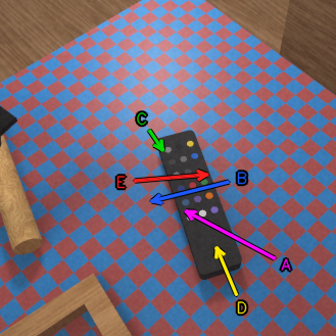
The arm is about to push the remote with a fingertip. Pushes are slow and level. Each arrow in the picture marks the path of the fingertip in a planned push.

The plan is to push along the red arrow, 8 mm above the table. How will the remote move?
It slides, and turns clockwise by about 30° (seen from above).
